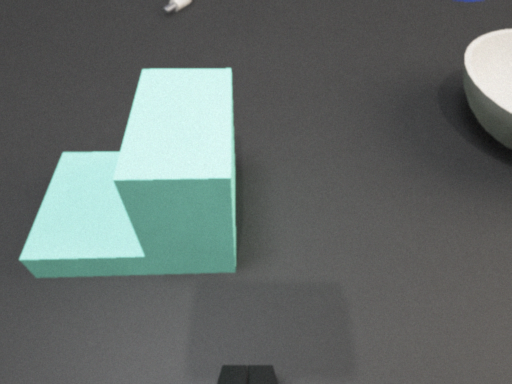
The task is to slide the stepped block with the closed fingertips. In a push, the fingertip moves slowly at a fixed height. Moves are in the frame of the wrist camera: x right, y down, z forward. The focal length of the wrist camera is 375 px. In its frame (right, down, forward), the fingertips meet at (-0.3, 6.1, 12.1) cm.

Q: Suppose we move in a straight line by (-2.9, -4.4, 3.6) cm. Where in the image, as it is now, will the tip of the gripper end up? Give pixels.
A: (180, 232)

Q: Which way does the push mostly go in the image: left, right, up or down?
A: up

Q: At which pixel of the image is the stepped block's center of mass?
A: (167, 183)

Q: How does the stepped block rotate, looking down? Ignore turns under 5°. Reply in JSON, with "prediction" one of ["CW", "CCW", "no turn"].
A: {"prediction": "no turn"}

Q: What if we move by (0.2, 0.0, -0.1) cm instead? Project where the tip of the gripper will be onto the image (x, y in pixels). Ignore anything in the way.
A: (252, 383)
